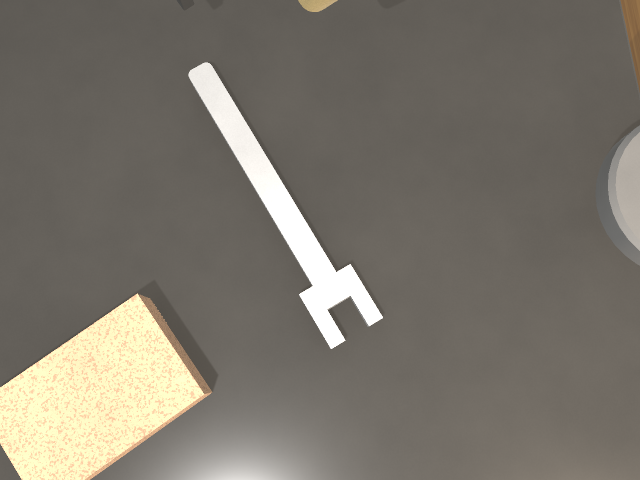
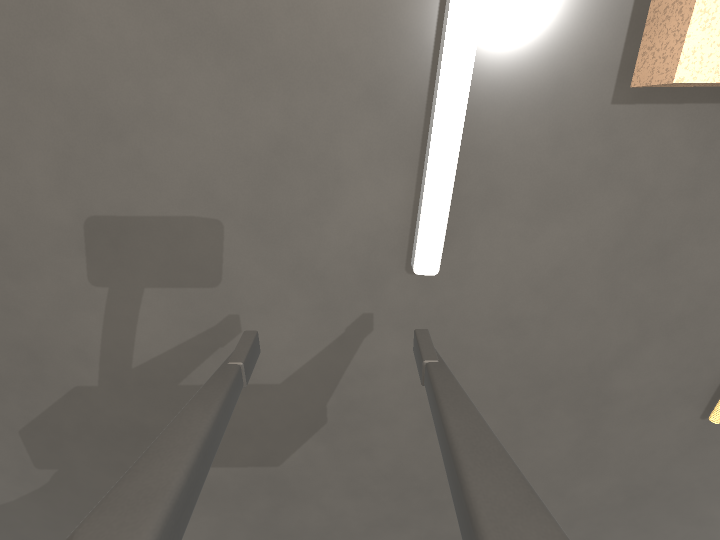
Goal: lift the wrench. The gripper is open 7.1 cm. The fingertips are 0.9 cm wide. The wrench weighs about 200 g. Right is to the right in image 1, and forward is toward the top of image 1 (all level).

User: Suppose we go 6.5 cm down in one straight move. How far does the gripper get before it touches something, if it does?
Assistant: About 5.6 cm
